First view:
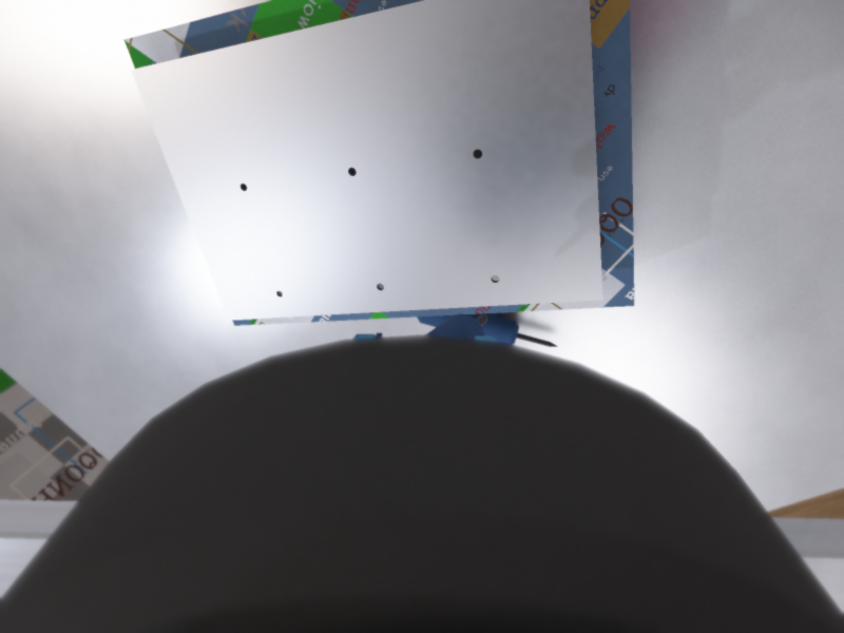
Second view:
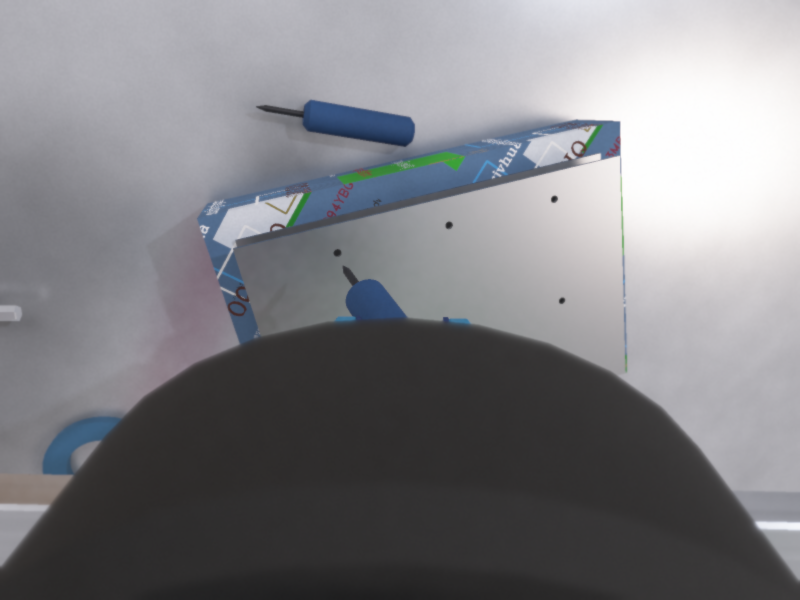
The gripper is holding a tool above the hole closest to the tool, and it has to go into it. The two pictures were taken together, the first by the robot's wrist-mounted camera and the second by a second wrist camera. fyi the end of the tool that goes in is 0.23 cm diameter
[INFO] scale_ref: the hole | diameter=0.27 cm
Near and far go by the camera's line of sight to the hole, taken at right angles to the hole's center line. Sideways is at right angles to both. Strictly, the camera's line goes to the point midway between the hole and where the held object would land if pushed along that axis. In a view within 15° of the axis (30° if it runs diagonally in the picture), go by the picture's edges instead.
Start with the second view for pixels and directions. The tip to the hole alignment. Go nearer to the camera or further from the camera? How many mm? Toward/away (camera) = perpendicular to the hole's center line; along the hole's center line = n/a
2 mm further
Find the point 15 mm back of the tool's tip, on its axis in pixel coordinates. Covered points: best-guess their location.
(360, 290)
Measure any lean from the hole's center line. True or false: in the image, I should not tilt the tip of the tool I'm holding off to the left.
True
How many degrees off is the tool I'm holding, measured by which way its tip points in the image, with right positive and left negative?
-6°
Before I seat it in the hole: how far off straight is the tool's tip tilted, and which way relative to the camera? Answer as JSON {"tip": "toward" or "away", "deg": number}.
{"tip": "toward", "deg": 15}
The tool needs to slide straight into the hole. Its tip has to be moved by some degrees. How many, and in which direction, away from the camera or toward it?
15 degrees, away from the camera.
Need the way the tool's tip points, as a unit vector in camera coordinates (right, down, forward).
[-0.39, -0.51, 0.77]
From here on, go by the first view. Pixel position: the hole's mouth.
(495, 279)
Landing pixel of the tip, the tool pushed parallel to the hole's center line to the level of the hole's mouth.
(497, 283)
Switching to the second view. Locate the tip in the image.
(343, 265)
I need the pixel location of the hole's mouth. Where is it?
(337, 253)
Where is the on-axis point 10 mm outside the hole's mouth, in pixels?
(341, 260)
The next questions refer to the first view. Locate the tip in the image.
(487, 316)
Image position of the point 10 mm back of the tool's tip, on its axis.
(475, 325)
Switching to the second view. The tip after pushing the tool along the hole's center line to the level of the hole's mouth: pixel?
(334, 248)
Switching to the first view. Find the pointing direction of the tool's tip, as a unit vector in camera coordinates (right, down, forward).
[0.43, -0.27, 0.86]
